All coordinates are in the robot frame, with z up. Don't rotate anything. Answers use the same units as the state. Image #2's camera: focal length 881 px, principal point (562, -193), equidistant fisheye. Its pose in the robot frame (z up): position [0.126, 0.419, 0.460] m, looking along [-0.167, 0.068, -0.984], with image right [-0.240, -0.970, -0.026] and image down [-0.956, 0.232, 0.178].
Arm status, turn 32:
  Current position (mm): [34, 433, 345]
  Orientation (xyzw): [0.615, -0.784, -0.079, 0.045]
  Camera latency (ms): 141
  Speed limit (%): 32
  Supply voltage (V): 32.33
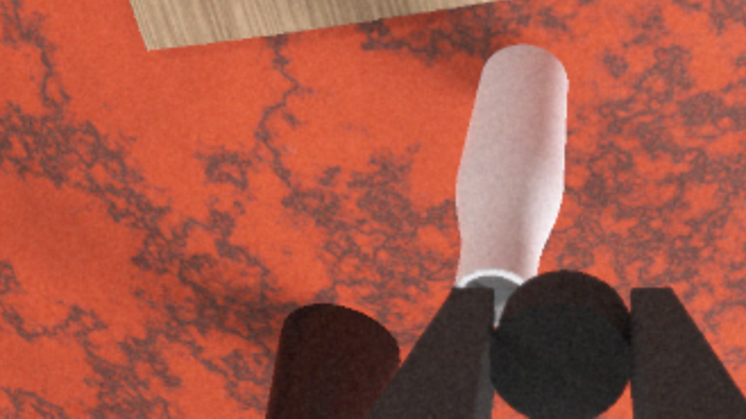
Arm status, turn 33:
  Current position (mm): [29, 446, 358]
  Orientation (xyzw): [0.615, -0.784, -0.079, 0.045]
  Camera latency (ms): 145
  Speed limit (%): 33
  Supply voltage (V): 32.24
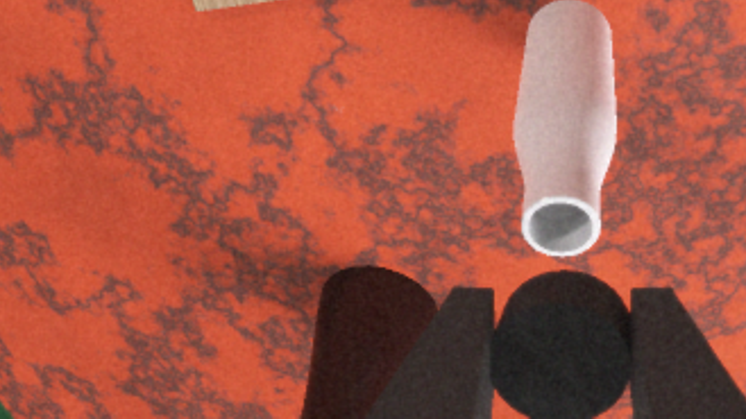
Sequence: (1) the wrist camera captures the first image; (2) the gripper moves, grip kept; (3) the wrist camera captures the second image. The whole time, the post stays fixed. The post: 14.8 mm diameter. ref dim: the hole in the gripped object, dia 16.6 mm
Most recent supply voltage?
32.24 V

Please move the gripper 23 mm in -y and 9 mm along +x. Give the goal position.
[38, 423, 358]

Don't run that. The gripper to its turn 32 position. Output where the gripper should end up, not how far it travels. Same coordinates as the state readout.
[34, 433, 345]
